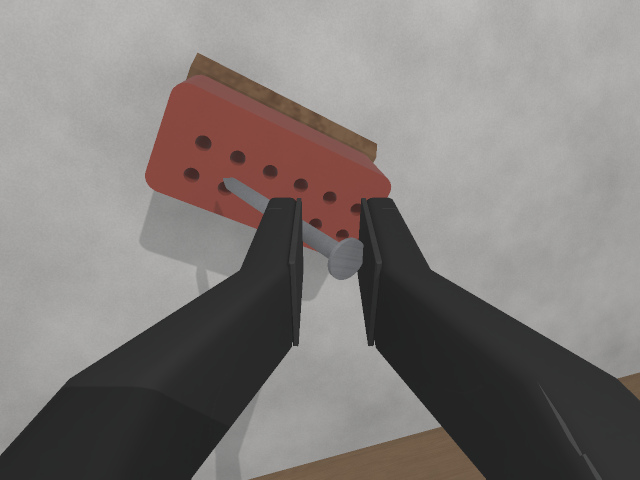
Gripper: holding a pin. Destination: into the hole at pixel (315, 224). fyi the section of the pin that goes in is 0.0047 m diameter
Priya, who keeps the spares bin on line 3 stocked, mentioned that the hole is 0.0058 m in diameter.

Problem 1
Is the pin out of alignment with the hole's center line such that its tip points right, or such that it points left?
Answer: Left
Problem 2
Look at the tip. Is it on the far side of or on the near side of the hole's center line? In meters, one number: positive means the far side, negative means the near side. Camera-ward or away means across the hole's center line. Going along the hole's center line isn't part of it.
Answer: -0.0256
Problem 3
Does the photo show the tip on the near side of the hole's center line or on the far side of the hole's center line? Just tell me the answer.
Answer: Near side
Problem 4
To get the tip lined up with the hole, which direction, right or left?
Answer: Right
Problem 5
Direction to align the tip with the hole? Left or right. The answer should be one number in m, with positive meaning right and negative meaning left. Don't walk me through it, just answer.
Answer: 0.0341
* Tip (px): (223, 178)
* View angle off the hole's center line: 27°
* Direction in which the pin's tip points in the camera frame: [-0.59, -0.38, 0.72]
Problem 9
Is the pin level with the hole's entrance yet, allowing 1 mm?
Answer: No
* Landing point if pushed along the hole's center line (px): (225, 171)
